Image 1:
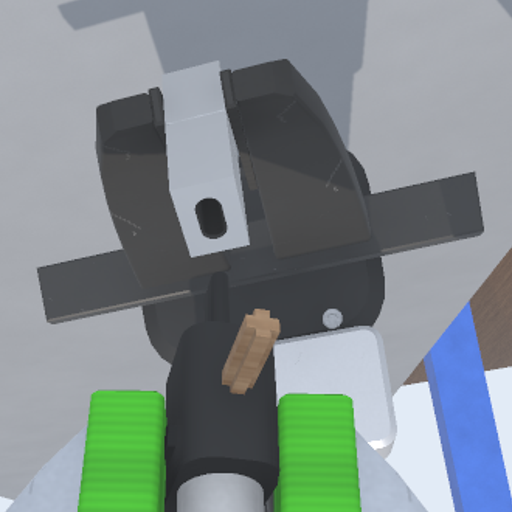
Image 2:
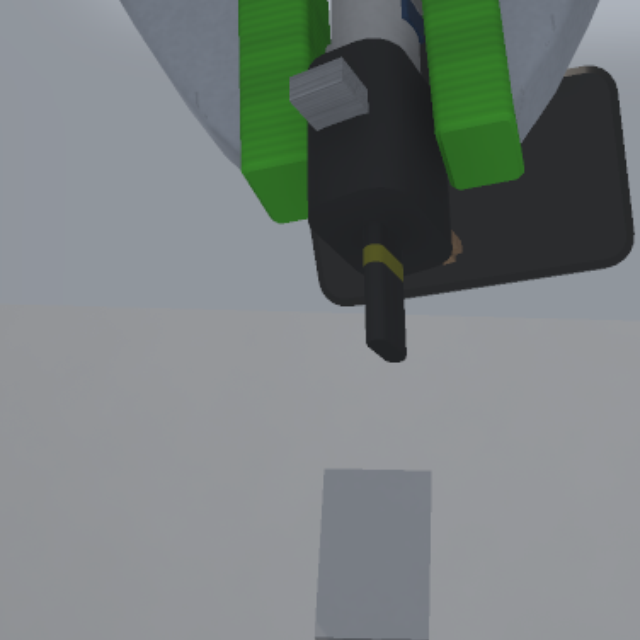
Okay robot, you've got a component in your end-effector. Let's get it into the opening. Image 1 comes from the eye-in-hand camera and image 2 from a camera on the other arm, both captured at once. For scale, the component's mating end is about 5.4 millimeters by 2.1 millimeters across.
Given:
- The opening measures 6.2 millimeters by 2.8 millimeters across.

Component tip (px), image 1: (216, 286)
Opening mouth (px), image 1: (211, 219)
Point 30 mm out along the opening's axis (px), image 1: (231, 409)
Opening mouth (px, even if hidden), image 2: (380, 492)
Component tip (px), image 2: (386, 351)
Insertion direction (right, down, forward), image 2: [-0.02, 0.93, -0.36]
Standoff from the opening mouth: 13.8 mm
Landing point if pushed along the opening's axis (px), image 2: (381, 500)
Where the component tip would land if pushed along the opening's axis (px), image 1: (208, 206)

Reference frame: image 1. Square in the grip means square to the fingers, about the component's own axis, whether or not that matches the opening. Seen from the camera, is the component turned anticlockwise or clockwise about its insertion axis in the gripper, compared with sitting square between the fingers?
Clockwise

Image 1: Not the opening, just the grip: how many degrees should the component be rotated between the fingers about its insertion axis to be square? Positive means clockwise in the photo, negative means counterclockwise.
-14°

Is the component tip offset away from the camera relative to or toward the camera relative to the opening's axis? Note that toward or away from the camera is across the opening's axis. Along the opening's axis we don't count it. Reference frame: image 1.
Toward

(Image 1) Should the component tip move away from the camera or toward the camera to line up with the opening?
Away

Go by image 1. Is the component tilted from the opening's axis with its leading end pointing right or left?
Right

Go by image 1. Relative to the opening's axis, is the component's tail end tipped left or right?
Left

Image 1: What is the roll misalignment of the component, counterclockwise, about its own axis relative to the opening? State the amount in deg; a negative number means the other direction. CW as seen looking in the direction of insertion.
-26

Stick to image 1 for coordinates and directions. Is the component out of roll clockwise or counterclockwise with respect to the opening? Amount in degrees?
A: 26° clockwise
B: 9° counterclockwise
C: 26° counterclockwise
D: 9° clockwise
A
